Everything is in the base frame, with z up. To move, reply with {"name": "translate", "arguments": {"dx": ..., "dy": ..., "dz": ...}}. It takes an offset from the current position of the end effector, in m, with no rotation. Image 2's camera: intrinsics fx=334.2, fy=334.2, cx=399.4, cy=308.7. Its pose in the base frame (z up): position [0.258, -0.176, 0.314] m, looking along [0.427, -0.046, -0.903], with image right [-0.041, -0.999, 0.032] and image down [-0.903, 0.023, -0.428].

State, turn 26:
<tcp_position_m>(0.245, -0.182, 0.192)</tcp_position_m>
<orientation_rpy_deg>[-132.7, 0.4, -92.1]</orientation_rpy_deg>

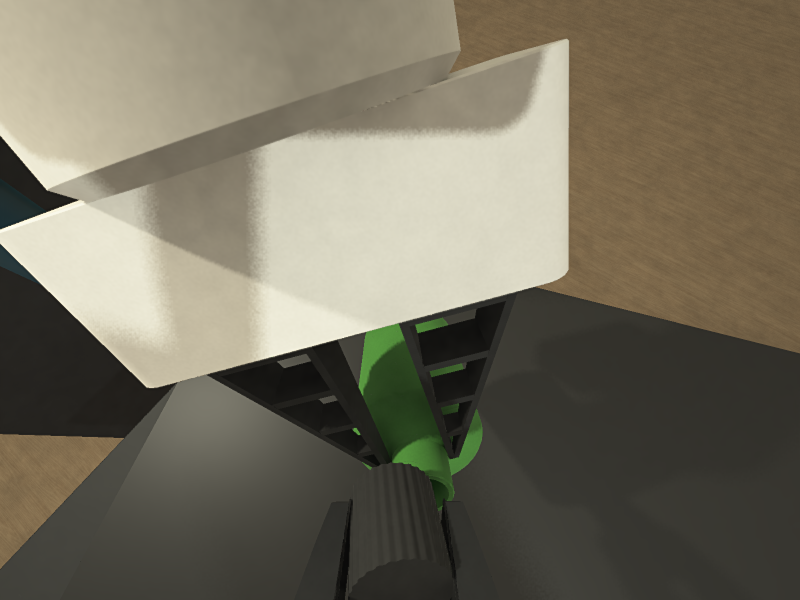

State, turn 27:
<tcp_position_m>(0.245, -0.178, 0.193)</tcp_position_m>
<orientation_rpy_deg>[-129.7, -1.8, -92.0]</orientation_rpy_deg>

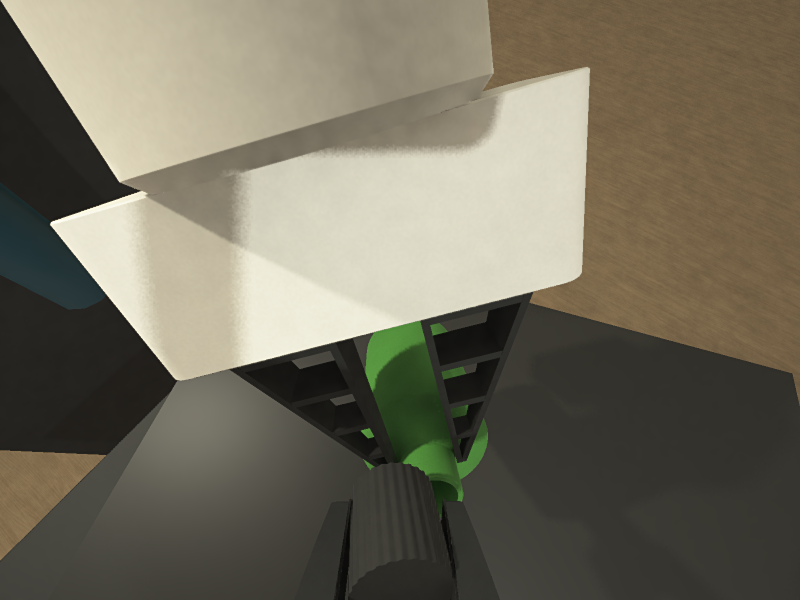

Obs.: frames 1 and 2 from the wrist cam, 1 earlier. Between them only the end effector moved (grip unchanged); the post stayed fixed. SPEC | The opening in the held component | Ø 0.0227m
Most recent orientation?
[-129.7, -1.8, -92.0]
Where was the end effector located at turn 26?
(0.245, -0.182, 0.192)
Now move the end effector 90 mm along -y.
{"name": "translate", "arguments": {"dx": 0.000, "dy": -0.090, "dz": 0.000}}
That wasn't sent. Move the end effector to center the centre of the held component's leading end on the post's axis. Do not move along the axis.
{"name": "translate", "arguments": {"dx": -0.008, "dy": -0.015, "dz": -0.009}}
